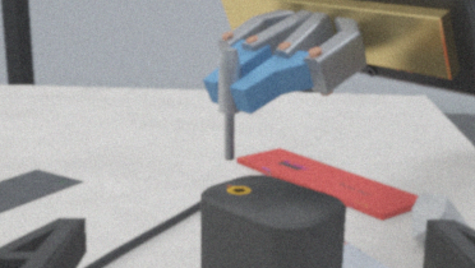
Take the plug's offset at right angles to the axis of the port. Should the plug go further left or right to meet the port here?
right
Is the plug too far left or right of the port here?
left
